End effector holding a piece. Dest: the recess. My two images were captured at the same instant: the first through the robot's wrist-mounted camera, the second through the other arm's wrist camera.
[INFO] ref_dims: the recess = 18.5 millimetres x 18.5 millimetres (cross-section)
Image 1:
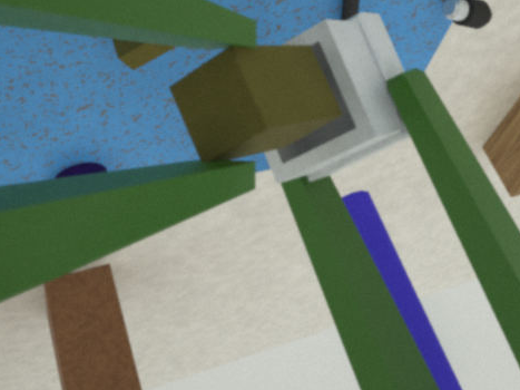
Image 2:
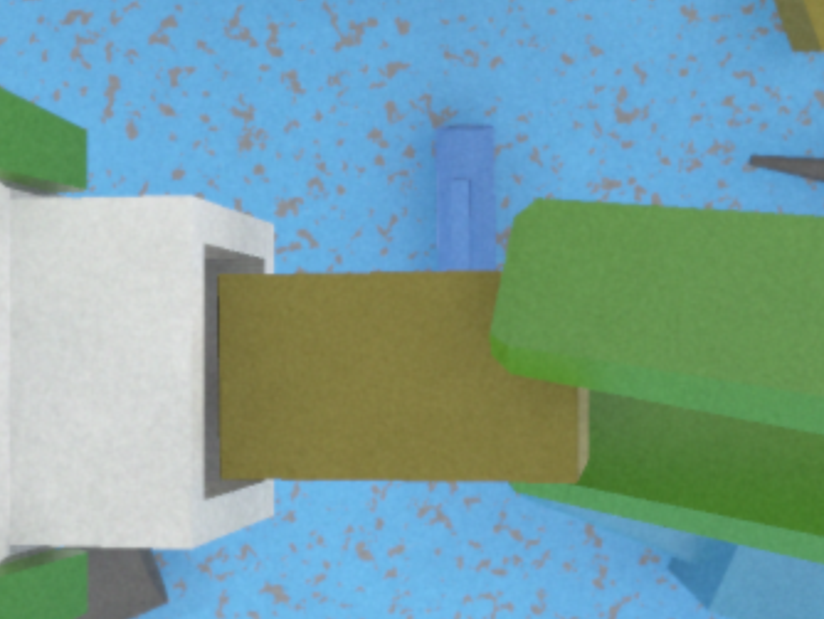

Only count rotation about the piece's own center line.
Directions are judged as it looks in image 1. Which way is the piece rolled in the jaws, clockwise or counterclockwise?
Counterclockwise
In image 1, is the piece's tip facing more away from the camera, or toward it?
Away
